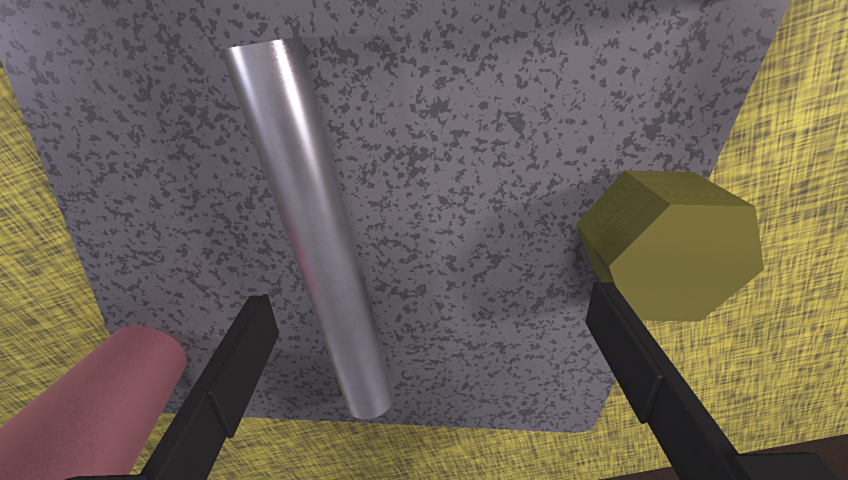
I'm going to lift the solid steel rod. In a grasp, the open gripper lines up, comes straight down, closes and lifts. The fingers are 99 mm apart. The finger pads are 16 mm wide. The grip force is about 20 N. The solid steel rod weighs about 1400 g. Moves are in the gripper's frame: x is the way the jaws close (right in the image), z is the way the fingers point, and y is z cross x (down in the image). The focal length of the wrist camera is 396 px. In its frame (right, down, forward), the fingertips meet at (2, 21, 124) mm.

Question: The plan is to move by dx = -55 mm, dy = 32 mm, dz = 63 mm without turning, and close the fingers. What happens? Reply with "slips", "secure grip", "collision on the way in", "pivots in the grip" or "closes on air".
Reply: closes on air
